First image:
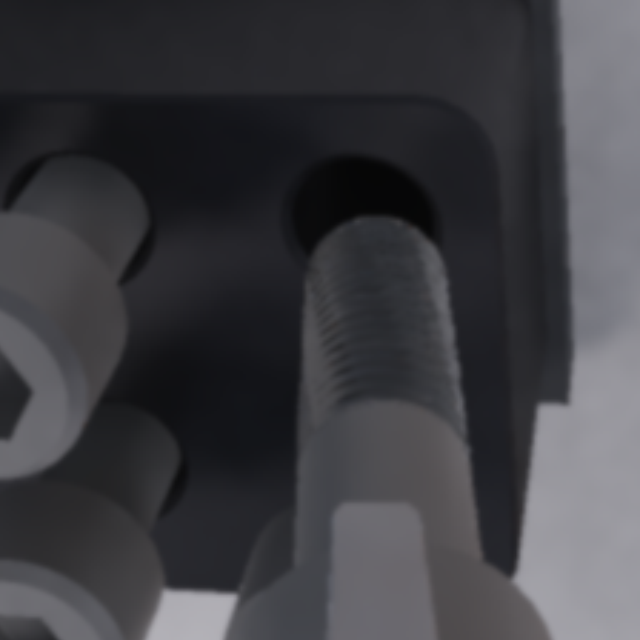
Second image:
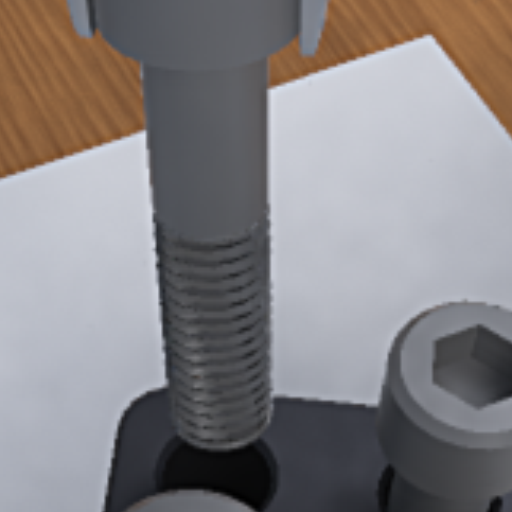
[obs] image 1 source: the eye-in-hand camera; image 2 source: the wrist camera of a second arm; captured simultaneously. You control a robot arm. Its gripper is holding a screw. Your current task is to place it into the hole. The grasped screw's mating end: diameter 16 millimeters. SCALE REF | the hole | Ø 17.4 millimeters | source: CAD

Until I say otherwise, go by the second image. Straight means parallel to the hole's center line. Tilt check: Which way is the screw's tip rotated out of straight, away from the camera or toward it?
The tip is rotated 11° toward the camera.
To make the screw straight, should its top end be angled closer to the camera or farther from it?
It should be angled closer to the camera.
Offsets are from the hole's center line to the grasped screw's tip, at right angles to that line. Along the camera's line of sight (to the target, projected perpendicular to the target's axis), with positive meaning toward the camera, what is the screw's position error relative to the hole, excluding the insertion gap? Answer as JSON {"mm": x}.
{"mm": -3.6}
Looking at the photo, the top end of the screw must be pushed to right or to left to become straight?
right
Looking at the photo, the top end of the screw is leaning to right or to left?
left
